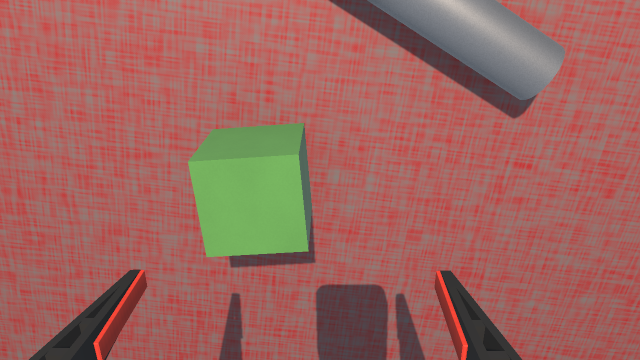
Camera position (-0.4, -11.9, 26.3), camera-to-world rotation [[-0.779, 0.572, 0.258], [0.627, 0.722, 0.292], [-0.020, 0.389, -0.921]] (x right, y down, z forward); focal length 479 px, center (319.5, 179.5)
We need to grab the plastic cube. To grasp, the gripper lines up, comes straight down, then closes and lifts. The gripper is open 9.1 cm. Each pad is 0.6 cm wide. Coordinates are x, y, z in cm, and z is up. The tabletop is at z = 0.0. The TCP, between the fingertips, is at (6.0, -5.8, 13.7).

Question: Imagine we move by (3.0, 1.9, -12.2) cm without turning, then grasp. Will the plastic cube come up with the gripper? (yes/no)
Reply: yes

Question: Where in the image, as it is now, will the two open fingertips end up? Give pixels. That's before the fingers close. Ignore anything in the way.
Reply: (209, 205) and (367, 205)
